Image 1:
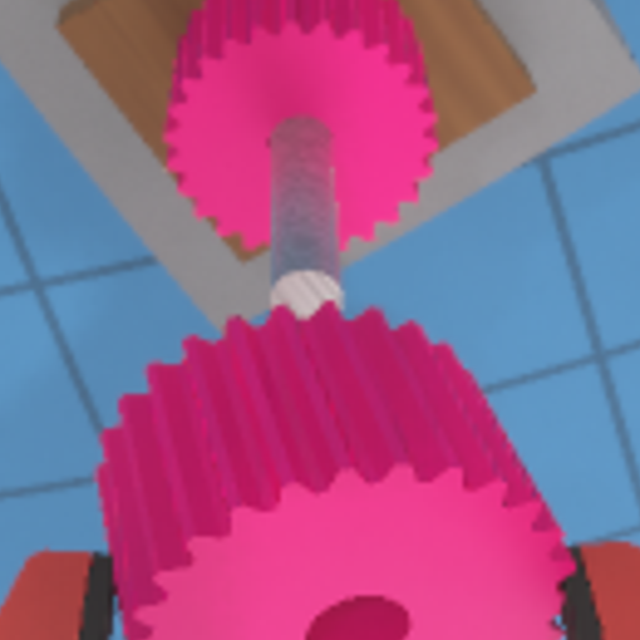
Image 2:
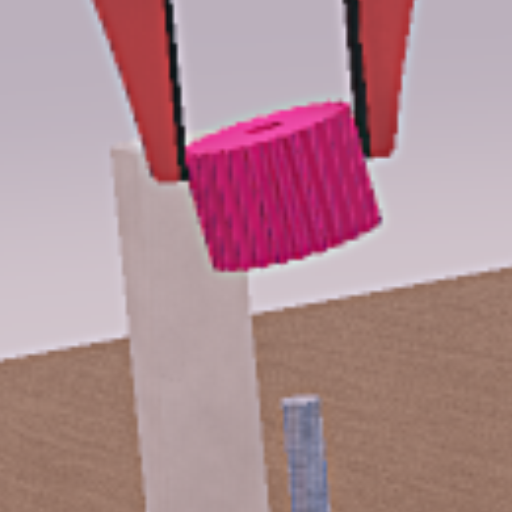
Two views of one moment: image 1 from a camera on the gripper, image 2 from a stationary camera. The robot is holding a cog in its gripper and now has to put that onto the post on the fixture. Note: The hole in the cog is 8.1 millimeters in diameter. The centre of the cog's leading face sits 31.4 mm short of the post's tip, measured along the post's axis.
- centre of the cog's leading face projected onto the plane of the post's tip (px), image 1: (291, 282)
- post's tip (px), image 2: (300, 399)
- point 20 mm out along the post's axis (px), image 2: (291, 300)
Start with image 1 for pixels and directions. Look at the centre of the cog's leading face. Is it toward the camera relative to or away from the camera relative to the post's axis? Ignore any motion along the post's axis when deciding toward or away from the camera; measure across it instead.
toward
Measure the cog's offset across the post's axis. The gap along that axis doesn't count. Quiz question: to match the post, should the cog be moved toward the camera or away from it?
Away from it
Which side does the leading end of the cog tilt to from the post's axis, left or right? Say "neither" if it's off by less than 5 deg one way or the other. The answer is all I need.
left
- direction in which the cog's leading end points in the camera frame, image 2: [0.29, 0.94, 0.16]
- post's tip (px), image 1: (306, 300)
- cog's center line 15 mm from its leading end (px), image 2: (276, 170)
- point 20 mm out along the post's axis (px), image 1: (309, 407)
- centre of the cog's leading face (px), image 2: (297, 243)
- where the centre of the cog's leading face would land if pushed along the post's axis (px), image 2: (311, 400)
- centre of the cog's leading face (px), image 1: (294, 459)
